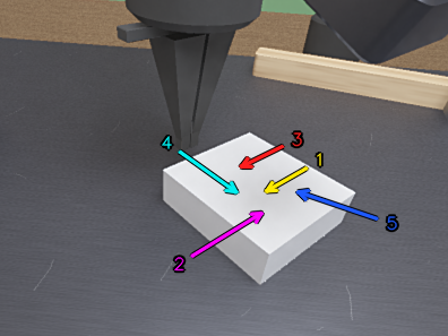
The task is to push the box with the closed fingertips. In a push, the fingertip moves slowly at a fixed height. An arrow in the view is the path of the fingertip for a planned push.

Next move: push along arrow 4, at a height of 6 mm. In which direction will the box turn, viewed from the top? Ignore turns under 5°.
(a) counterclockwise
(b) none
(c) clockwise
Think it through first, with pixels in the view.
The push goes from (180, 151) to (236, 191).
In the view, it goes mostly right.
The center of mass is at (253, 196). Projected to the push's height, it's at (252, 204).
The push's line passes through the center of mass.
Pushing right, through the center of mass, slides it with almost no turn.
Answer: b
